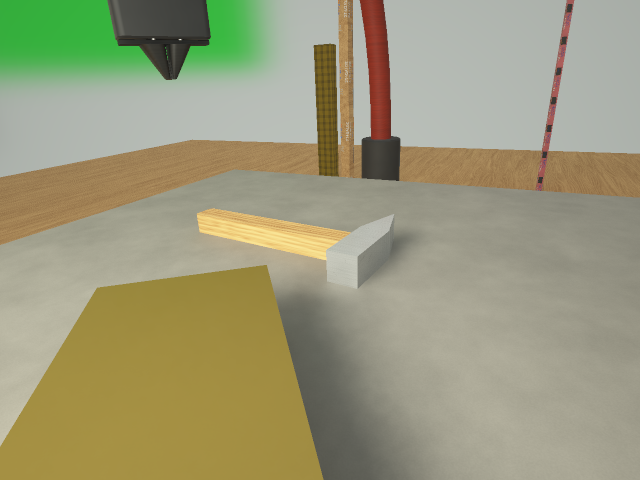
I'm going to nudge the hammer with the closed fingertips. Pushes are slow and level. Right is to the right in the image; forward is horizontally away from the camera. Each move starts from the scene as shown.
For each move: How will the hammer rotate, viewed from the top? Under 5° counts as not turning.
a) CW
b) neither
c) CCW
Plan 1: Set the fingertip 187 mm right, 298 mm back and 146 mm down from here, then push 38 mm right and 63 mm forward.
a
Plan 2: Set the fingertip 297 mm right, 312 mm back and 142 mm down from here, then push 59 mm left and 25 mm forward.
b
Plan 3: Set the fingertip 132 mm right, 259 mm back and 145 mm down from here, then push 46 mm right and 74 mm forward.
a
